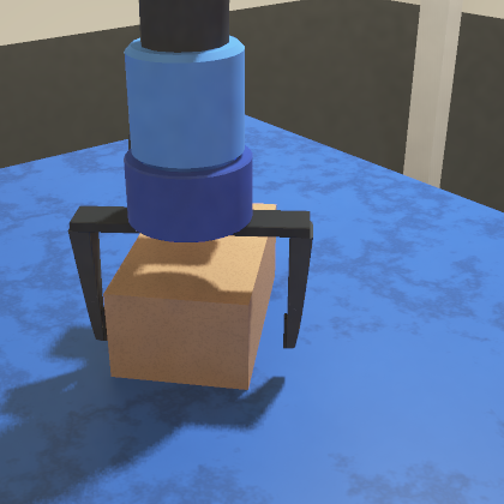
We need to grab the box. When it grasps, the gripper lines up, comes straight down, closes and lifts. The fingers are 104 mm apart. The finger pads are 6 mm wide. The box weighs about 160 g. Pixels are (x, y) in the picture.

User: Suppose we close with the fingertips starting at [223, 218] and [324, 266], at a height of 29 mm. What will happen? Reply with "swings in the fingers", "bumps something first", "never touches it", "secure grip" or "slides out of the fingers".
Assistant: slides out of the fingers
